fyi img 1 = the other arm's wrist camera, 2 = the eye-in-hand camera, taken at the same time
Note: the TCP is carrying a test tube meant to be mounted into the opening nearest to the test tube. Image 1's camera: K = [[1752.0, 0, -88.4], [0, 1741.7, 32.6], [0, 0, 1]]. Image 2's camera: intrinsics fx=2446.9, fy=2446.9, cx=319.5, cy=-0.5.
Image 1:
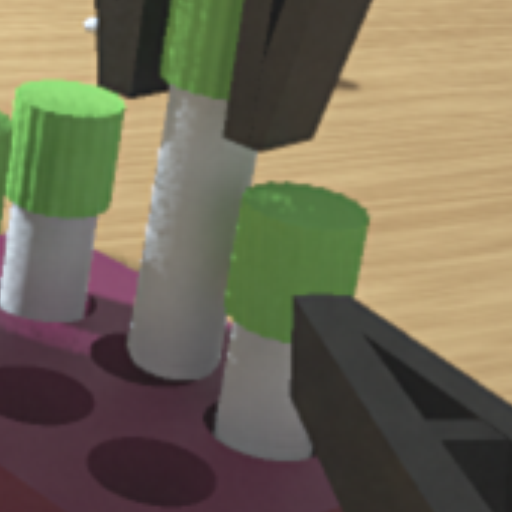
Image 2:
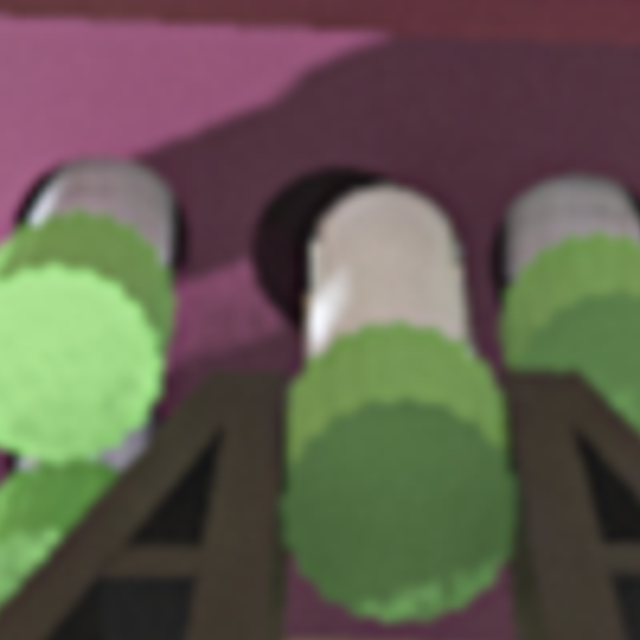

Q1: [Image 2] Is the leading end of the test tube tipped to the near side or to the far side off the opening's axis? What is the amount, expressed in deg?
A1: 0 degrees

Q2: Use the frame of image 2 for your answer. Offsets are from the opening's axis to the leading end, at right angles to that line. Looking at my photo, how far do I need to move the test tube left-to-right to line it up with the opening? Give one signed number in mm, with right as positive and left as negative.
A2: -3.2 mm

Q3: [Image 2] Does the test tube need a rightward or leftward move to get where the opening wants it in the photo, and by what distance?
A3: Leftward, 3.2 mm
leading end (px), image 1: [172, 359]
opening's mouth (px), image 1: [146, 358]
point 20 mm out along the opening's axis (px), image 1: [173, 191]
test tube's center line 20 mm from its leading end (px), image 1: [201, 191]
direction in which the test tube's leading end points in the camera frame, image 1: [-0.11, 0.95, 0.29]
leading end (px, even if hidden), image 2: [384, 254]
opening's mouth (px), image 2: [339, 253]
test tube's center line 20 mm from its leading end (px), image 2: [390, 350]
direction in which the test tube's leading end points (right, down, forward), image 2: [0.01, -0.20, 0.98]
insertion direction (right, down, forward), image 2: [0.02, -0.20, 0.98]
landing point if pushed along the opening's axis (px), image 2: [384, 249]
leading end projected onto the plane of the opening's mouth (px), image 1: [170, 370]
